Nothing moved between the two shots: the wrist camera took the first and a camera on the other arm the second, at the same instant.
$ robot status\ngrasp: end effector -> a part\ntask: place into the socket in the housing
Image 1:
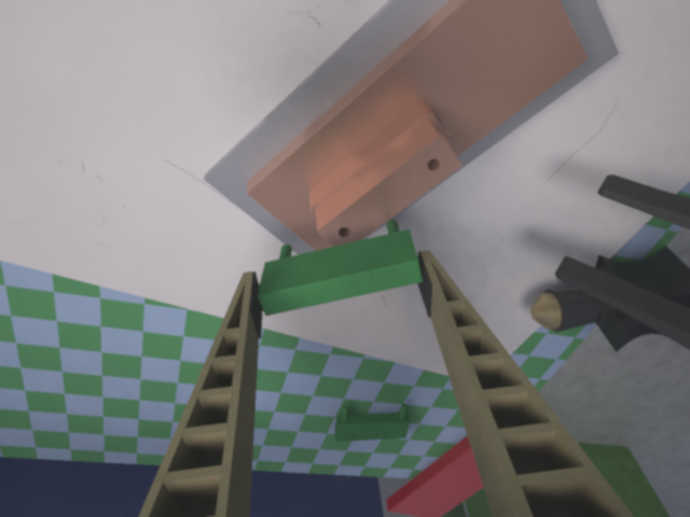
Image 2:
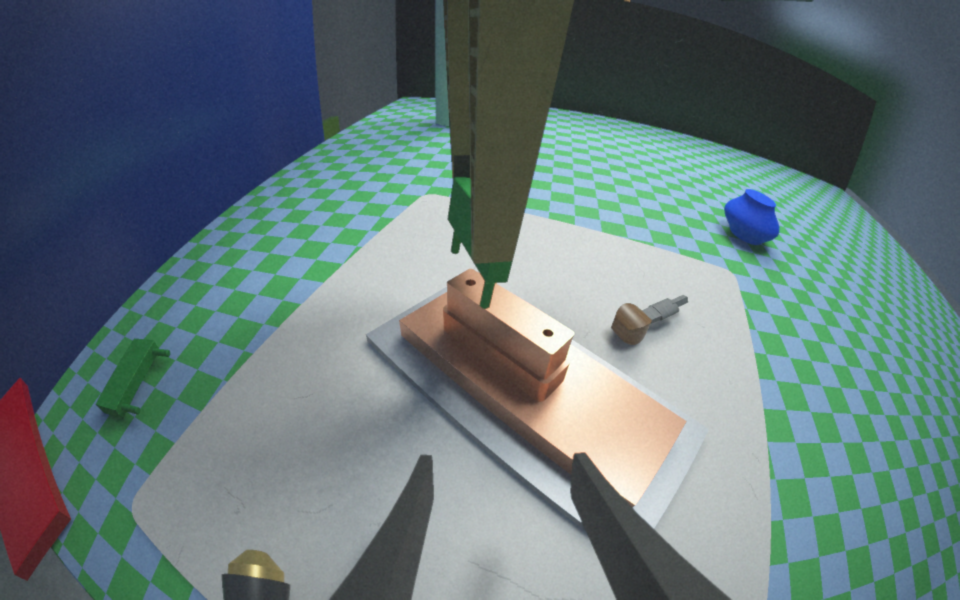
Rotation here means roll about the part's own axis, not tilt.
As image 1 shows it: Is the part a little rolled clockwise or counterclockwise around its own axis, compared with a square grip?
Counterclockwise

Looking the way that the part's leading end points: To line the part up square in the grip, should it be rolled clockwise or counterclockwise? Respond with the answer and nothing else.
Clockwise

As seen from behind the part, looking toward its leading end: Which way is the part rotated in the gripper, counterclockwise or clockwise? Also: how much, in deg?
Counterclockwise, 9.0°

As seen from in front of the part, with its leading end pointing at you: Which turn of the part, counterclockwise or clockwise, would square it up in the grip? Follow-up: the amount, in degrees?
Counterclockwise, 9.0°
